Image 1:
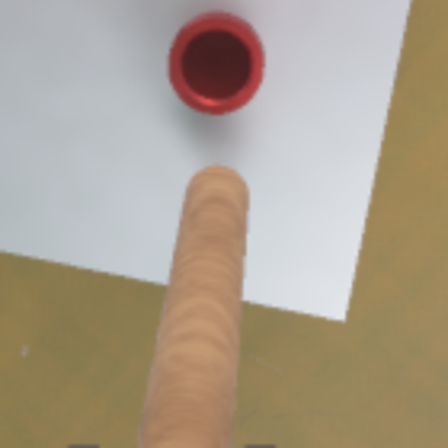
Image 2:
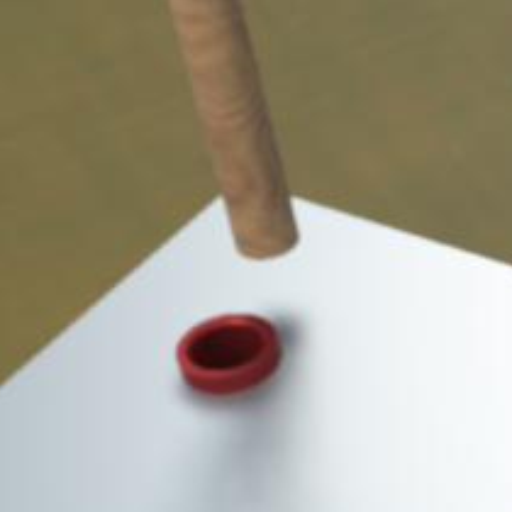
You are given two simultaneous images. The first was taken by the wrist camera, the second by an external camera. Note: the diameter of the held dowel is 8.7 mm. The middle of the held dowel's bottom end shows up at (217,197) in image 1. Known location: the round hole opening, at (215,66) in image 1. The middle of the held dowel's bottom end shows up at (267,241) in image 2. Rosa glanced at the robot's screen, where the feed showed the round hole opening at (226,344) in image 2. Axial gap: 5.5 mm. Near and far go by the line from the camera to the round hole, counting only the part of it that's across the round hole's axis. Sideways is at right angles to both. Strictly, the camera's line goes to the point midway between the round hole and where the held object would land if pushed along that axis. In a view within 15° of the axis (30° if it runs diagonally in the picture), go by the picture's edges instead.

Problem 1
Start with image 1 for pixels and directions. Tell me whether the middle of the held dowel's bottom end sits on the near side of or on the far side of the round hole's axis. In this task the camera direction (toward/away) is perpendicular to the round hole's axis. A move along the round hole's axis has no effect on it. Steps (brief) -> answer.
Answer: Image 1: tip at (217,197), round hole at (215,66)
Image 2: tip at (267,241), round hole at (226,344)
Let g be the gap along the axis, d the offset away from image 1's camera, and s the offset to the right in image 1
s ≈ 2.9 mm
In image 1 it looks 16.3 mm out along the axis: 0.32 g + 0.95 d - 0.02 s = 16.3
In image 2 it looks 12.2 mm out along the axis: 0.79 g + 0.43 d + 0.44 s = 12.2
Solving: g = 5.5 mm, d = 15.4 mm
Answer: far side
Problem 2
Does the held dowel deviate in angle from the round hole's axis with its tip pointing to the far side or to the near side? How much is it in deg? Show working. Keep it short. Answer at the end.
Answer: If it were straight, the held dowel would be seen about 24° from end-on
It's seen about 26° from end-on
Its rear end leans 26 - 24 = 2° to the far side, so its tip points to the near side
Answer: 2° to the near side
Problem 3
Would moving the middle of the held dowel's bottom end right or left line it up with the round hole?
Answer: left
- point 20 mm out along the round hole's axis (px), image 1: (205,121)
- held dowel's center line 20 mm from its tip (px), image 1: (206,277)
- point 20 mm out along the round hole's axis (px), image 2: (191,228)
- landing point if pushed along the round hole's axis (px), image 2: (276,272)
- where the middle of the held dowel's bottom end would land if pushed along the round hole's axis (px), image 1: (219,179)
